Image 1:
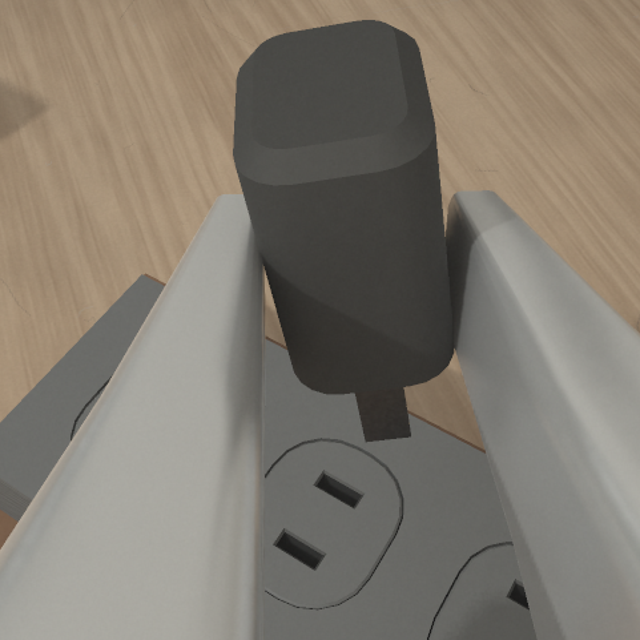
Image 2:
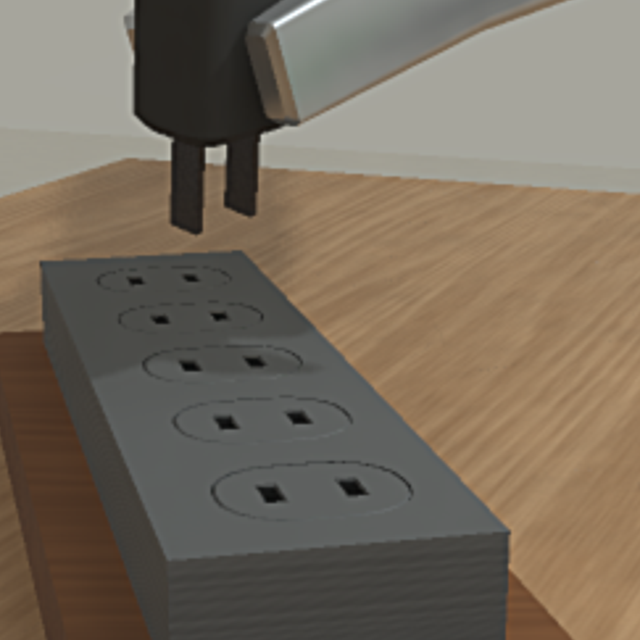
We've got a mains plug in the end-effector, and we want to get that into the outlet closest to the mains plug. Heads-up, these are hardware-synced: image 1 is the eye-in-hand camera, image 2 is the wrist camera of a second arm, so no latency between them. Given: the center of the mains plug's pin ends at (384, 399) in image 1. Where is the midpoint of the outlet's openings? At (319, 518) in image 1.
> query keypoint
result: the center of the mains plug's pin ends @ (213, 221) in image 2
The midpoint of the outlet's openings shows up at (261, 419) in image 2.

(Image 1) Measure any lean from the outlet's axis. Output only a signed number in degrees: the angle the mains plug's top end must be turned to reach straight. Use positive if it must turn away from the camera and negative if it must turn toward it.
-4

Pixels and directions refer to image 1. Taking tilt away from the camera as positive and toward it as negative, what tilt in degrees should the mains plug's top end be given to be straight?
-4°
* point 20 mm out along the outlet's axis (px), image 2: (261, 306)
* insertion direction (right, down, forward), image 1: [0.02, 0.65, 0.76]
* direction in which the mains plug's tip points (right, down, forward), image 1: [0.19, 0.70, 0.69]
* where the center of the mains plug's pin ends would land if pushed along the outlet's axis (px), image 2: (216, 411)
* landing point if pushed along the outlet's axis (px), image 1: (371, 505)
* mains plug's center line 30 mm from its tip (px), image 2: (220, 44)

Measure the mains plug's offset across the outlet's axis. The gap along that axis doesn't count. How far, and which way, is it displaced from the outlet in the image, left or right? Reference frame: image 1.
8.6 mm right

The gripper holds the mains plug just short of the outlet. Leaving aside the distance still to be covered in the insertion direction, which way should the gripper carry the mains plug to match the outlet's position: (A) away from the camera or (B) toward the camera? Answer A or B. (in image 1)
B

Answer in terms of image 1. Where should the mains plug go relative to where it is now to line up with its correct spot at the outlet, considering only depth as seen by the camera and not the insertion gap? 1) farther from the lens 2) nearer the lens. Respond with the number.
2

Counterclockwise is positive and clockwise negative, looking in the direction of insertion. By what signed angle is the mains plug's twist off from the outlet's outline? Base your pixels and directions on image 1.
+34°

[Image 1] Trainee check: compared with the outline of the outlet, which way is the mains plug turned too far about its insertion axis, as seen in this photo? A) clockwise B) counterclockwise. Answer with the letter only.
B
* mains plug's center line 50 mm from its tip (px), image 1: (332, 115)
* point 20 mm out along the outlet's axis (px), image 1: (321, 461)
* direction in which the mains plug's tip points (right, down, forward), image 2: [-0.04, 0.87, 0.49]

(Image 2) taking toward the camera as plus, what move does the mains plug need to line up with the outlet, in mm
+4.7 mm

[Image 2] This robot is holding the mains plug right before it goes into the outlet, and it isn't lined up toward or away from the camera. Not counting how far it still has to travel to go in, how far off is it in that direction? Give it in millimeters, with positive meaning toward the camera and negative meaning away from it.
-4.7 mm
